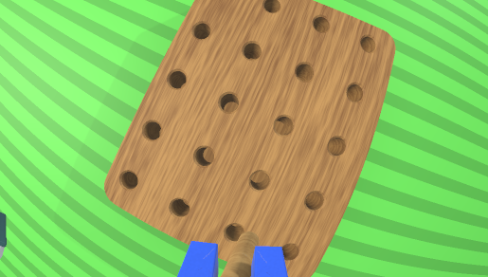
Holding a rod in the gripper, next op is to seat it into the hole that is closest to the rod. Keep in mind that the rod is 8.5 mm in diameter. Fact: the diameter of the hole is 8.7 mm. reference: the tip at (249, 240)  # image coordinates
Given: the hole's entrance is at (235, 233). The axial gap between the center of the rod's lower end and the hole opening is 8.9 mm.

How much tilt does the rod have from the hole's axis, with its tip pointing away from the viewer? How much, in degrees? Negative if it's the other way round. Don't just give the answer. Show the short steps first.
Tip at (249, 240)
30 mm back along its center line: (239, 267)
If it were straight, that would be at (250, 268)
The difference has a component of 1.1 px toward the viewer
At about 2.56 px/mm, that's 1.1 / 2.56 = 0.4 mm
Its tail end leans asin(0.4 / 30) = 1° that way, so its tip points away from the viewer
So: 1
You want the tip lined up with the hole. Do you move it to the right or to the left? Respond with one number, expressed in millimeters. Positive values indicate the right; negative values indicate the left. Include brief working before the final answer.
Tip at (249, 240), hole at (235, 233)
Gap along the axis ≈ 8.9 mm
Pushed straight in, it lands at (248, 233)
Its miss has a component of 13.7 px to the right
Scale that way ≈ 2.22 px/mm
Offset = 13.7 / 2.22 = 6.2 mm
So: -6.2
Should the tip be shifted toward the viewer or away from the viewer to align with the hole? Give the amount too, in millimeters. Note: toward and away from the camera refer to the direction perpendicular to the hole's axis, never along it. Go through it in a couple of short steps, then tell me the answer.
Tip at (249, 240), hole at (235, 233)
Gap along the axis ≈ 8.9 mm
Pushed straight in, it lands at (248, 233)
Its miss has a component of 0.2 px away from the viewer
Scale that way ≈ 1.97 px/mm
Offset = 0.2 / 1.97 = 0.1 mm
So: 0.1 mm toward
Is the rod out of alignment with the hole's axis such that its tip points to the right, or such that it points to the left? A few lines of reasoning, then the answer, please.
Tip at (249, 240)
30 mm back along its center line: (239, 267)
If it were straight, that would be at (250, 268)
The difference has a component of 10.9 px to the left
At about 3.13 px/mm, that's 10.9 / 3.13 = 3.5 mm
Its tail end leans asin(3.5 / 30) = 7° that way, so its tip points to the right
So: Right
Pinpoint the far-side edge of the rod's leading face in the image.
(248, 247)
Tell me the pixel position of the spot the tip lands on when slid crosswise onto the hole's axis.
(234, 239)
